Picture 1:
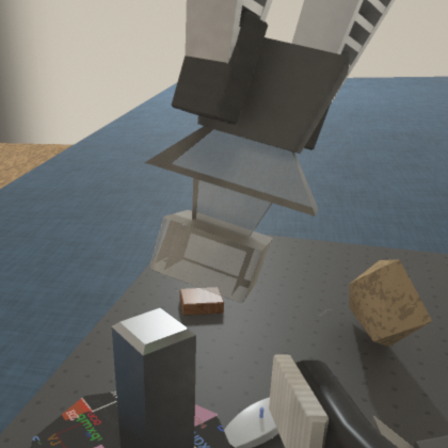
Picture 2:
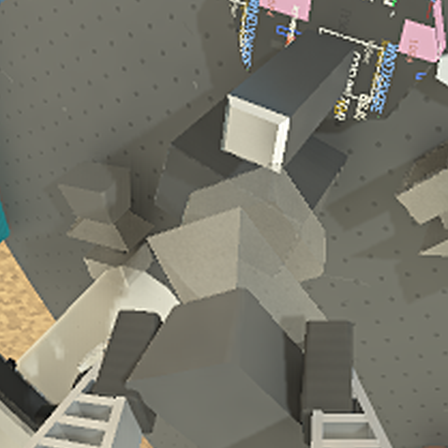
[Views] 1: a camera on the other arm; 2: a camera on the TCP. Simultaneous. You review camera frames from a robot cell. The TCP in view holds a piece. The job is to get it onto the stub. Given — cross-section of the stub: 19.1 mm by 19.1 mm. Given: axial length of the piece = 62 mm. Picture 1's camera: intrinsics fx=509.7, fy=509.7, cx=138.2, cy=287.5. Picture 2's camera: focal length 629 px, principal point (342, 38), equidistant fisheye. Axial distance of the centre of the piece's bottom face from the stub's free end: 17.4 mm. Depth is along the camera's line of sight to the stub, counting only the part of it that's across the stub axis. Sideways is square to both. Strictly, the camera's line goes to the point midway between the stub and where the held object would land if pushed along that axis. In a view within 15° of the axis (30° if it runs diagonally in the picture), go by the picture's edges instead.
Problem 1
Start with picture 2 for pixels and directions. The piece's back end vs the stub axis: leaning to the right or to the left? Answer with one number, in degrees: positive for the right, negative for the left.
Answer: 18
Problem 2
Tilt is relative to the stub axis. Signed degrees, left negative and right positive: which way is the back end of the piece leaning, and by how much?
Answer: +18°
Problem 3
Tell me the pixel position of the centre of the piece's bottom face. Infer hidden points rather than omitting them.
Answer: (258, 214)
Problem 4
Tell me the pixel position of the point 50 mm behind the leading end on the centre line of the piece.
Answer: (233, 372)
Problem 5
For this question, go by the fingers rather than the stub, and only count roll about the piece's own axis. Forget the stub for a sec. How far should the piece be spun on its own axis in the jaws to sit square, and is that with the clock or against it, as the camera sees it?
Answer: 25 degrees with the clock
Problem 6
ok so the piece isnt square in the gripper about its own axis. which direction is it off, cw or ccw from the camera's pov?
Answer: ccw
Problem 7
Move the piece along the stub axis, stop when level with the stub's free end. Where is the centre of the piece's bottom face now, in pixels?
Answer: (284, 181)
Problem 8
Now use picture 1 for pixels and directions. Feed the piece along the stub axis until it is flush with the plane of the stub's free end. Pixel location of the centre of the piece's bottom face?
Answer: (203, 327)
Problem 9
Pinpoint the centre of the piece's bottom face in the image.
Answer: (205, 276)
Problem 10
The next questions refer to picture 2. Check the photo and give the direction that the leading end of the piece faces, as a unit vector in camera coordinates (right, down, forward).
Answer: [0.00, -0.43, 0.90]
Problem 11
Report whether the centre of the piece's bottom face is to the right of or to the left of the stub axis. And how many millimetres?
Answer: Right, 15 mm
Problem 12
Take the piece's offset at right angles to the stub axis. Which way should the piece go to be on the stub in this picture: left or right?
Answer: left
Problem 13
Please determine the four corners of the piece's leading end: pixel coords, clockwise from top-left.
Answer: (187, 193), (278, 159), (327, 233), (240, 261)
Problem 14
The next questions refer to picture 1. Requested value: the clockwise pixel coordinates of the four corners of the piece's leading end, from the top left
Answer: (146, 268), (175, 253), (256, 283), (242, 304)
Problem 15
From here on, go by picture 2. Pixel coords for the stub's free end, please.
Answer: (250, 137)
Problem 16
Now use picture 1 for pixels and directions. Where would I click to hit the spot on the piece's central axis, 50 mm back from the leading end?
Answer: (263, 98)
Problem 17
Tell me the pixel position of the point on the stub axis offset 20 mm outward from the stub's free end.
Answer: (151, 266)
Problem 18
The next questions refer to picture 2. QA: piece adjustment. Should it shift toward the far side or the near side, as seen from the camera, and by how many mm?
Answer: Near side, 4 mm
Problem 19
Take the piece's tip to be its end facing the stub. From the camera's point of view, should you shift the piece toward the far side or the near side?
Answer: The near side
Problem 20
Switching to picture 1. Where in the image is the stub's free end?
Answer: (152, 325)
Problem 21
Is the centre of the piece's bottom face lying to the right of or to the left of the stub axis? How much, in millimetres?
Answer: Right, 16 mm
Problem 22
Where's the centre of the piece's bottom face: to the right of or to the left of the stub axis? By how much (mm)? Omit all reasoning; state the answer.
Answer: Right, 16 mm
